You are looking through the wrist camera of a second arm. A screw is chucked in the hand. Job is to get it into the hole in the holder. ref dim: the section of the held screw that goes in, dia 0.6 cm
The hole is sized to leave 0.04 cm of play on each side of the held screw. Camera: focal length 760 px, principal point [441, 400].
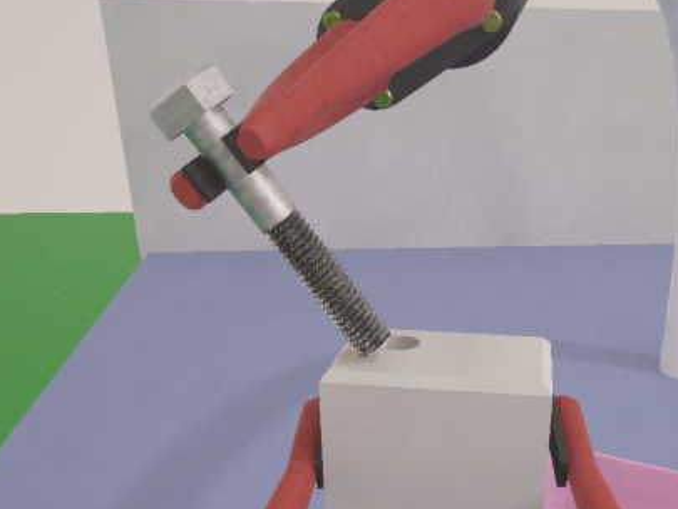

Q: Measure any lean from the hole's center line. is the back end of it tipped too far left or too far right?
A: left
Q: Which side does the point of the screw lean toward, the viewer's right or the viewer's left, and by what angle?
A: The viewer's right, 34.6°
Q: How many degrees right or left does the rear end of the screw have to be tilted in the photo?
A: 34.6° right.
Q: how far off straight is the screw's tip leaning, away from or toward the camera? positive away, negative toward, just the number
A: +1.9°
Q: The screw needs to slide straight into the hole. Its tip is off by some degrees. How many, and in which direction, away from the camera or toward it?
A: 1.9 degrees, away from the camera.
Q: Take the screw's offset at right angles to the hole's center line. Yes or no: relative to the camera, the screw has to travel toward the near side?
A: No
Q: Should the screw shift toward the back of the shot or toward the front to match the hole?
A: Toward the back
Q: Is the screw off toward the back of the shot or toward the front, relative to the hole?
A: Toward the front
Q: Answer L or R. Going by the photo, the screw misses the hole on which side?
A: L
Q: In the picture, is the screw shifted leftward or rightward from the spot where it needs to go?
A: It's shifted leftward.
